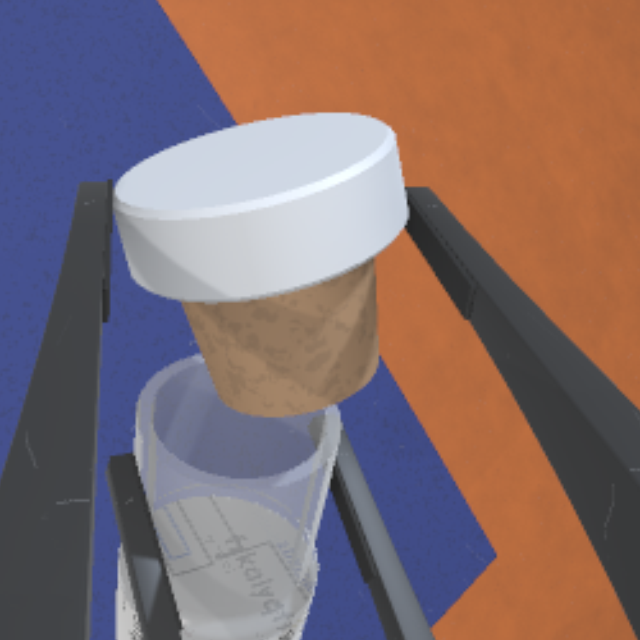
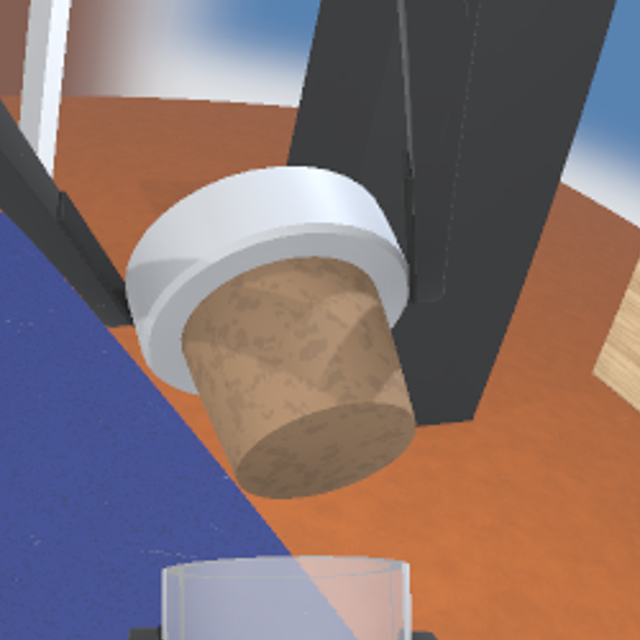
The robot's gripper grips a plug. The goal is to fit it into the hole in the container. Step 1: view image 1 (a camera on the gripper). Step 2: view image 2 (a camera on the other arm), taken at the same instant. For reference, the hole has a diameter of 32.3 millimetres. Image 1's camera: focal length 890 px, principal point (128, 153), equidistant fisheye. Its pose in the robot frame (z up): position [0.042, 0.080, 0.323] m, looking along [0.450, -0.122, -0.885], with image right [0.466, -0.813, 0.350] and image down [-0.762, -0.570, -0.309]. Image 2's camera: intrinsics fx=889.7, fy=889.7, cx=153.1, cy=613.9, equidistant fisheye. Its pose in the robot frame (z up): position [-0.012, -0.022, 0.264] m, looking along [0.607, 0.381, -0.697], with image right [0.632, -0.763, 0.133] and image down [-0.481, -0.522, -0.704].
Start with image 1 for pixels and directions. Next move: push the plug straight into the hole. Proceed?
Not yet. Tilt the plug's back end 18 deg to the right and 8 deg toward the viewer, pivoting on its leading end. Move the plug 9 mm to the left and 5 mm away from the viewer. Then guide it straight in.
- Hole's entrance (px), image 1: (239, 414)
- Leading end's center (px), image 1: (297, 370)
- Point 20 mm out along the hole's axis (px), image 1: (250, 328)
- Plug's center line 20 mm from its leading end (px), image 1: (274, 262)
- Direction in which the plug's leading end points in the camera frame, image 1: [0.25, 0.94, 0.23]
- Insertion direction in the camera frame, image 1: [-0.02, 0.90, 0.44]
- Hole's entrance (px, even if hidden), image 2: (285, 569)
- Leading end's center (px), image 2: (327, 454)
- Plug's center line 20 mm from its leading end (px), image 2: (288, 344)
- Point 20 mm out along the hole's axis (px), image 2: (281, 440)
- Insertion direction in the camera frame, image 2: [0.02, 1.00, -0.04]
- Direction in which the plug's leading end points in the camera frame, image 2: [0.22, 0.93, -0.31]
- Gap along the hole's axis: 16 mm
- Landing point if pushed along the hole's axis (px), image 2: (331, 563)
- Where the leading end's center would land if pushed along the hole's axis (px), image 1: (285, 438)
